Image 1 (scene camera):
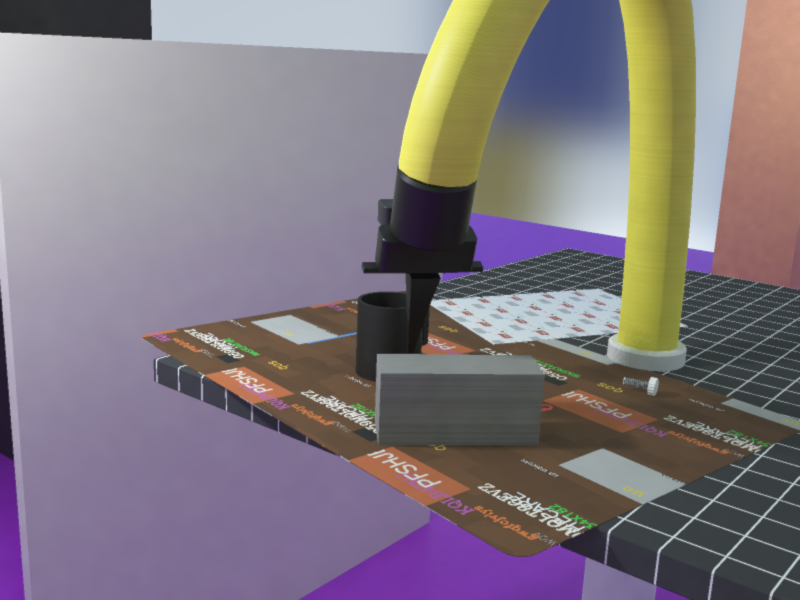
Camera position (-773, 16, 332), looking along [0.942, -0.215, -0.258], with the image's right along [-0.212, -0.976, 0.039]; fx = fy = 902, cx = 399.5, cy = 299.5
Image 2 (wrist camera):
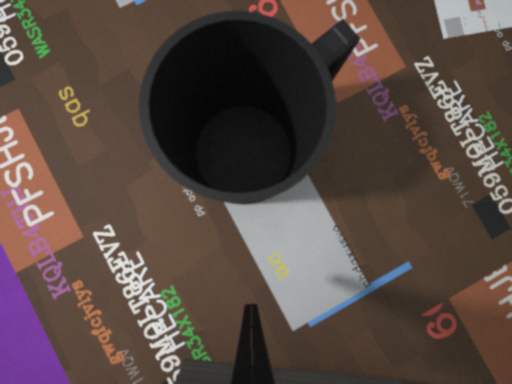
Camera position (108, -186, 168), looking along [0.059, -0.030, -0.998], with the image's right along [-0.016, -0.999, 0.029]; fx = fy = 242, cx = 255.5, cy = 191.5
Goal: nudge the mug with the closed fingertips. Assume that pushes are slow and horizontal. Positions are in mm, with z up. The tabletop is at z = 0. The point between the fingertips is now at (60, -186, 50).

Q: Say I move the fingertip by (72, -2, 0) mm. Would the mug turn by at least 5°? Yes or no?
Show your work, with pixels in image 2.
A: The push goes from (251, 306) to (253, 157).
In image 2, it goes mostly up.
The center of mass is at (250, 132). Projected to the push's height, it's at (251, 123).
The push's line passes through the center of mass.
Pushing up, through the center of mass, slides it with almost no turn.
Answer: No
